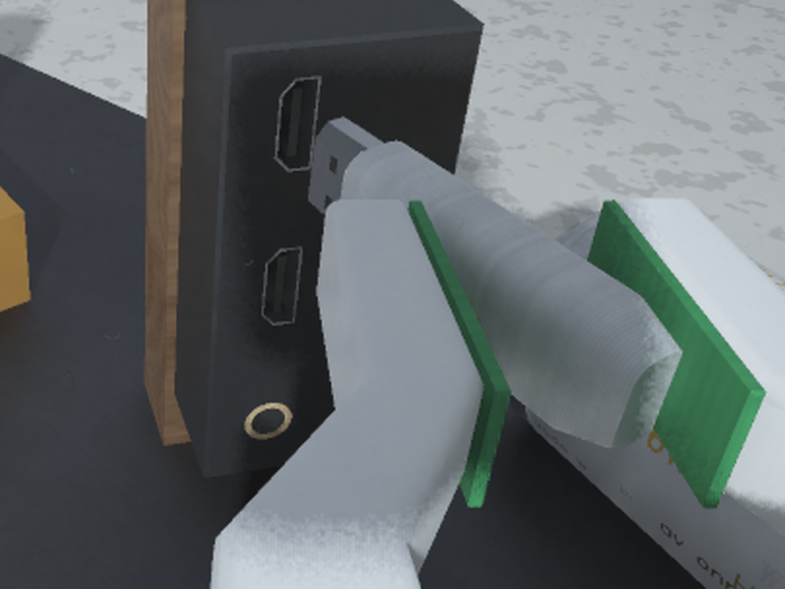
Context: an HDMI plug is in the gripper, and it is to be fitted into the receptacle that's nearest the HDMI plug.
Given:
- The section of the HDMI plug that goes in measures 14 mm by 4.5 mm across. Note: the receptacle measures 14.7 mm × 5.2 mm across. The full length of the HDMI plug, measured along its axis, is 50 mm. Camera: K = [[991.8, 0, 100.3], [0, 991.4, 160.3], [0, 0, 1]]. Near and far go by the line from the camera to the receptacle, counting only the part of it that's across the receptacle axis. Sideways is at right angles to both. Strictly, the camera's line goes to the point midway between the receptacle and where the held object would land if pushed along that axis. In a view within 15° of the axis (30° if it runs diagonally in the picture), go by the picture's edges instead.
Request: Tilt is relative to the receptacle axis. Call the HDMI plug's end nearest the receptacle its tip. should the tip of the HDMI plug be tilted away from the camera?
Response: yes

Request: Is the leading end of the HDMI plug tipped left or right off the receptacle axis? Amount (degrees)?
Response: left, 14 degrees

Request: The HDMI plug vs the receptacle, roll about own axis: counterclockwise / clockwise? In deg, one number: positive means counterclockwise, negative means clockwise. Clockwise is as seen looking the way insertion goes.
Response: 0

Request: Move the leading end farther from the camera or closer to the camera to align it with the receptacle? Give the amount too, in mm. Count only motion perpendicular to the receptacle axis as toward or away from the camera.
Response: closer, 0.2 mm
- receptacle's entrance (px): (296, 125)
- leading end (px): (323, 164)
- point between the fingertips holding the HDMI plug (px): (499, 252)
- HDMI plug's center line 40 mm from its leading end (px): (566, 341)
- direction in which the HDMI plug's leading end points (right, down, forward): [-0.47, -0.46, 0.75]
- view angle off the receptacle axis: 36 degrees
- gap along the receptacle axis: 10.7 mm
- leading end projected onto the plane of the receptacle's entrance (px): (296, 127)
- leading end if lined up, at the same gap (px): (324, 163)
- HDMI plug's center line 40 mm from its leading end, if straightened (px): (469, 364)
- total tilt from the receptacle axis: 18 degrees
